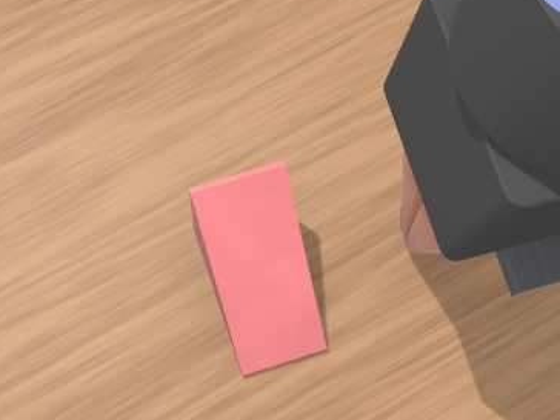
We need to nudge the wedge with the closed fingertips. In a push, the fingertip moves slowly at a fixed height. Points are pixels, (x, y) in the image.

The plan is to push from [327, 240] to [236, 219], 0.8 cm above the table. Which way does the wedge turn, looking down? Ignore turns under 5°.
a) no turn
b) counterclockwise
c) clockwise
b
